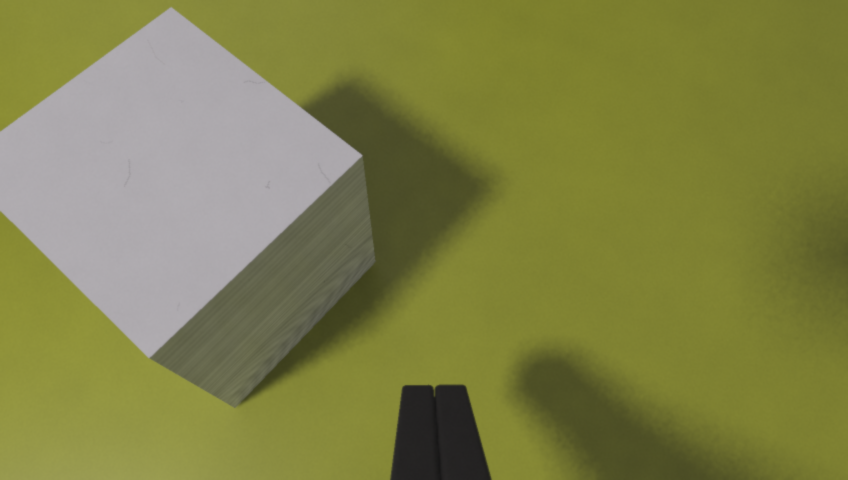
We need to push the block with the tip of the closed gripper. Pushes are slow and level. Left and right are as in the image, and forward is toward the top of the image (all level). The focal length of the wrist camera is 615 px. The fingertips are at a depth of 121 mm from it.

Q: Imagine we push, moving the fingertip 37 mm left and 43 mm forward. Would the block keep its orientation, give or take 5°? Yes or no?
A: No
